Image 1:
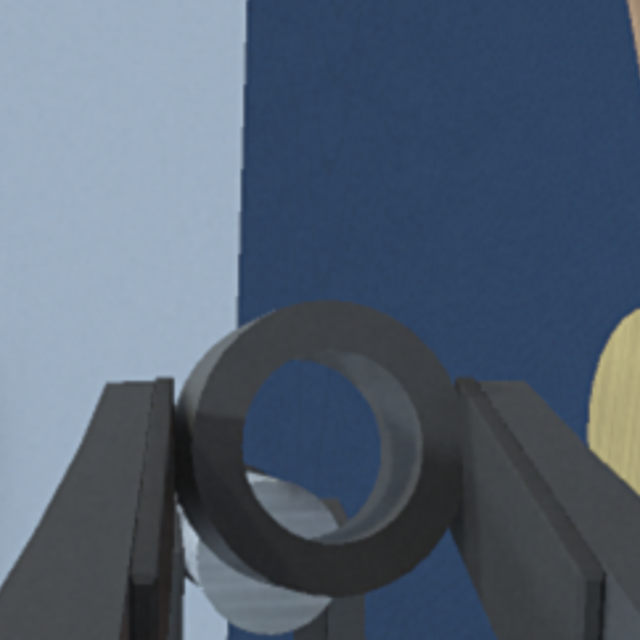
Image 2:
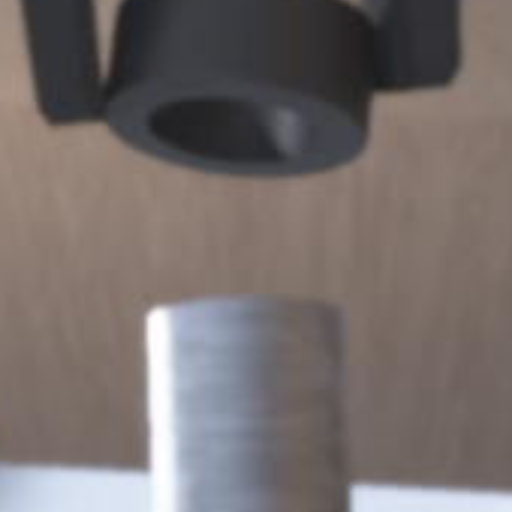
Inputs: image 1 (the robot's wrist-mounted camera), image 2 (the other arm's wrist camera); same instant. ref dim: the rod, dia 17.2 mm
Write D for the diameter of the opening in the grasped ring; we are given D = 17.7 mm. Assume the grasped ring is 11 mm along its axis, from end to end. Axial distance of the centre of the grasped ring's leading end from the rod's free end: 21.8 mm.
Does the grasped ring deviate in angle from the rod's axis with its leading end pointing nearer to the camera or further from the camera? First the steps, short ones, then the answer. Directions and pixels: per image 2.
Leading end at [233, 132]
10 mm back along its center line: [244, 41]
If it were straight, that would be at [230, 39]
The difference has a component of 1.7 px further from the camera
At about 3.75 px/mm, that's 1.7 / 3.75 = 0.5 mm
Its back end leans asin(0.5 / 10) = 3° that way, so its leading end points nearer to the camera
So: nearer
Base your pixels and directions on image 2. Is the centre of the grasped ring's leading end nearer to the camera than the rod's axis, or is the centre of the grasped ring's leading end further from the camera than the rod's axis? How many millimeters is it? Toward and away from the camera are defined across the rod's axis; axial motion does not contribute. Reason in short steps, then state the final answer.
Leading end at [233, 132], rod at [246, 317]
Gap along the axis ≈ 21.8 mm
Pushed straight on, it lands at [240, 342]
Its miss has a component of 25.5 px further from the camera
Scale that way ≈ 2.05 px/mm
Offset = 25.5 / 2.05 = 12.4 mm
So: further, 12.4 mm
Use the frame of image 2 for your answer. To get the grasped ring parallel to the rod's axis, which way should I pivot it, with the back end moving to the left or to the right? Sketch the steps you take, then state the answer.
Leading end at [233, 132]
10 mm back along its center line: [244, 41]
If it were straight, that would be at [230, 39]
The difference has a component of 14.0 px to the right
At about 9.78 px/mm, that's 14.0 / 9.78 = 1.4 mm
Its back end leans asin(1.4 / 10) = 8° that way, so its leading end points to the left
So: left
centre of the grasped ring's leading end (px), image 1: [299, 448]
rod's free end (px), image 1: [270, 556]
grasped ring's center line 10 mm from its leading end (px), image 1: [330, 445]
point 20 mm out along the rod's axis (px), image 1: [296, 574]
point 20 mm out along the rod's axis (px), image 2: [239, 106]
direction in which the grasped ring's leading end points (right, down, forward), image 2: [-0.12, 0.96, -0.24]
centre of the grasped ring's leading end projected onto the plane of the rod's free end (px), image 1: [271, 446]
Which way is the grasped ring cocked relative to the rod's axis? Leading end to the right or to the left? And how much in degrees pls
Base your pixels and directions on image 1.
left, 8°
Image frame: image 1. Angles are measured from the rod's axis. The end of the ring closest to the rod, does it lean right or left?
It leans left.
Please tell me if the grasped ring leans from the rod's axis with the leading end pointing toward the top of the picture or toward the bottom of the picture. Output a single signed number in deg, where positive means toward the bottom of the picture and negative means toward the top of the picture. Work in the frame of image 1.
2
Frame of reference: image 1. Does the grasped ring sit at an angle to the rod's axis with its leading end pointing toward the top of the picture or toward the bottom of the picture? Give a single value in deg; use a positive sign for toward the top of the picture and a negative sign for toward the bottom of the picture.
-2
